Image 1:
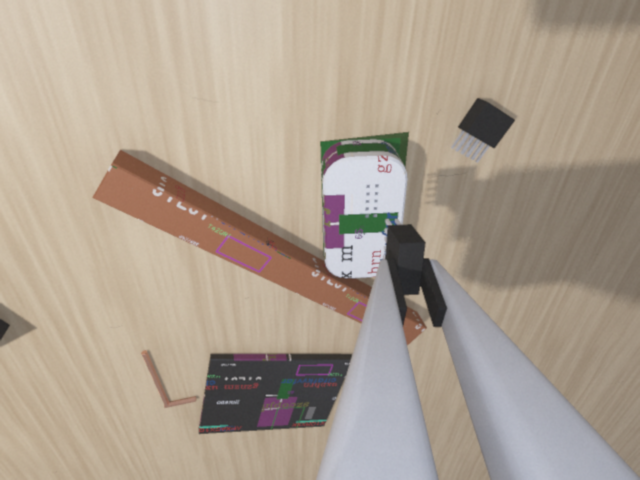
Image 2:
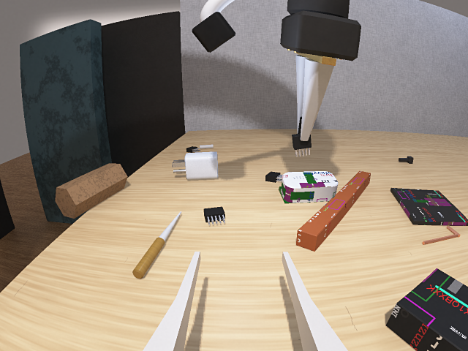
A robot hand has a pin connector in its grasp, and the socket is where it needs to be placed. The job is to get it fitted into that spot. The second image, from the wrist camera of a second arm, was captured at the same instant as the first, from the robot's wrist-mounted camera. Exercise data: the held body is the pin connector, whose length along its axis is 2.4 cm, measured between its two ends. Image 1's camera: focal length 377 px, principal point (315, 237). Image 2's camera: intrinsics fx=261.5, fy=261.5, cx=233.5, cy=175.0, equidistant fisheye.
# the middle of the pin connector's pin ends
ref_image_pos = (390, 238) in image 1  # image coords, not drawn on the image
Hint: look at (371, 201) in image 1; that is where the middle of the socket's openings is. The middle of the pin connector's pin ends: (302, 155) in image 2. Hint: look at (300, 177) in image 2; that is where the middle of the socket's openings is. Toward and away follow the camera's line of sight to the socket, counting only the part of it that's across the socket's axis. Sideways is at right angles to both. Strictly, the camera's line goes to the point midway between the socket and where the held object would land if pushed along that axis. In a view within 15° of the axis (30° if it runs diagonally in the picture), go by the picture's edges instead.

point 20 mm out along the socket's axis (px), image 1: (379, 227)
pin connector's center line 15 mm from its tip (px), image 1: (402, 257)
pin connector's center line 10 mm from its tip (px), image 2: (302, 146)
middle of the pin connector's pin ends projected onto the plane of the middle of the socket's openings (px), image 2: (300, 176)
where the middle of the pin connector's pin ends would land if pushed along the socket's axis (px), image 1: (378, 204)
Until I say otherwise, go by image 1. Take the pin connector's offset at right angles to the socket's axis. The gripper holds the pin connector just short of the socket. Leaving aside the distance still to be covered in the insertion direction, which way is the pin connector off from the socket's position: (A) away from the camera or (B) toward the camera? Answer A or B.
A
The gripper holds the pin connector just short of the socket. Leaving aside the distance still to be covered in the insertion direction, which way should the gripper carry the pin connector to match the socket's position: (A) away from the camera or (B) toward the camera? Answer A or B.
B
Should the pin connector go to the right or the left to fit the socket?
It should go to the left.
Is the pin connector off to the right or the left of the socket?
It's off to the right.
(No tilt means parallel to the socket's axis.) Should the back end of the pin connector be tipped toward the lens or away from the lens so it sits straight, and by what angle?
Away from the lens, 7°
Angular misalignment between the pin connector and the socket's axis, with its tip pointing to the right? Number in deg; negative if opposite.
-6
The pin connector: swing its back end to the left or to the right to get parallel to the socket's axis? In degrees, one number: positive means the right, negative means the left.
-6
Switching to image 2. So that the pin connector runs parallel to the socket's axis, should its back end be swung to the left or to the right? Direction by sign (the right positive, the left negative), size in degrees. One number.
9
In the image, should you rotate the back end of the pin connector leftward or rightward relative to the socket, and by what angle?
Rightward, 9°
